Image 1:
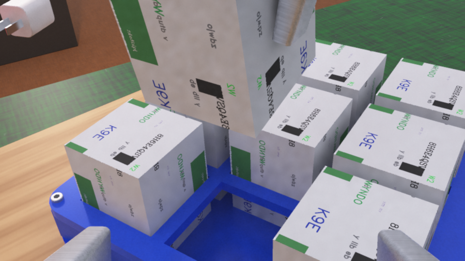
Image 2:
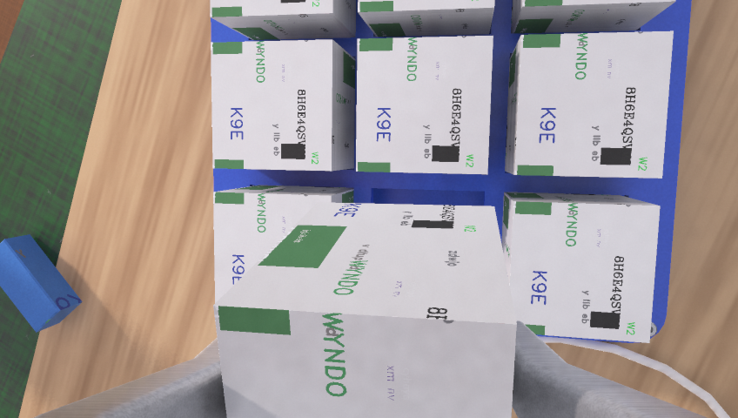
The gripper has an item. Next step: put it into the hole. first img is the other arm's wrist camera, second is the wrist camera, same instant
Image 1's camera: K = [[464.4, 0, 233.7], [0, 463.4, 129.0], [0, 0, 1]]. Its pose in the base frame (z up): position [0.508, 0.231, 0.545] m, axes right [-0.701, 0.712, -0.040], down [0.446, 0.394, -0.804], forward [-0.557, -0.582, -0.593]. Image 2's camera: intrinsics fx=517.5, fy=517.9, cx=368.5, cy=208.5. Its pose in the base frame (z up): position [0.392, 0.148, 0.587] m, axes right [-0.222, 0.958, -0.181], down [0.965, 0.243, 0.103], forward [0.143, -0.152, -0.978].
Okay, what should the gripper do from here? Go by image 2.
Tilt the item's tail end 10.3° toward the top of the picture, pivoting on its leading end. Move the item 2.4 mm toward the bottom of the picture. Then push it straight in.
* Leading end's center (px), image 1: (231, 78)
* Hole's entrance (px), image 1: (235, 229)
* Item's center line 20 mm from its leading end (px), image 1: (221, 21)
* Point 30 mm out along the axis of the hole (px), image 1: (232, 170)
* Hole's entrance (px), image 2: (425, 245)
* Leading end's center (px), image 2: (404, 285)
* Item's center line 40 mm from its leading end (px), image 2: (374, 396)
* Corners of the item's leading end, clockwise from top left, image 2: (317, 202), (494, 206), (487, 366), (326, 354)
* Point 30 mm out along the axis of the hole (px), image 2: (417, 263)
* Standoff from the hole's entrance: 65.3 mm
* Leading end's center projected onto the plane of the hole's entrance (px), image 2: (425, 238)
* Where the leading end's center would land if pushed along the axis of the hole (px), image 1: (239, 225)
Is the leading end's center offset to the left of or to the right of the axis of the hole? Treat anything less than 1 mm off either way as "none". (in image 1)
Right
